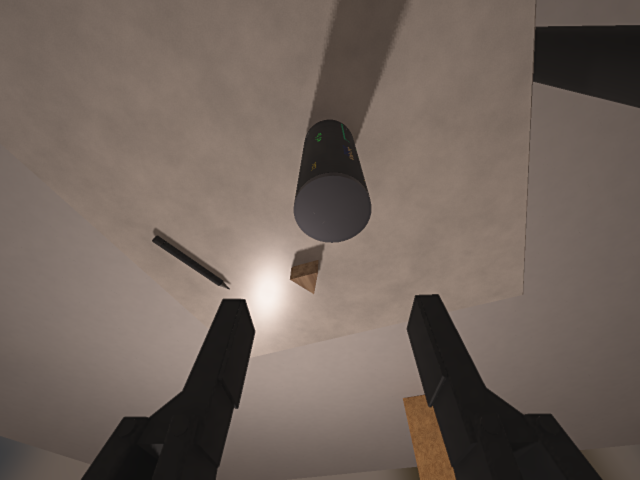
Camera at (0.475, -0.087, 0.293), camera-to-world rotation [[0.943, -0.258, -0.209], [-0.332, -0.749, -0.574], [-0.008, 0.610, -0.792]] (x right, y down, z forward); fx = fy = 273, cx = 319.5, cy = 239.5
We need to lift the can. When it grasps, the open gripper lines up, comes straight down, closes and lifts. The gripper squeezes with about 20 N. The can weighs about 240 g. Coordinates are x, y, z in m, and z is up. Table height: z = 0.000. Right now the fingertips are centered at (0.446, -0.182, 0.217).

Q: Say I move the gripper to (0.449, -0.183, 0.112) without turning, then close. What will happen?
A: It's held firmly, and lifts cleanly.

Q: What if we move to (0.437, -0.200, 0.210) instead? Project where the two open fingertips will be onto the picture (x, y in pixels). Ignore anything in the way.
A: (255, 328) and (393, 326)

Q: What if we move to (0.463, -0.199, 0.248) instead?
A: (297, 400) and (485, 398)
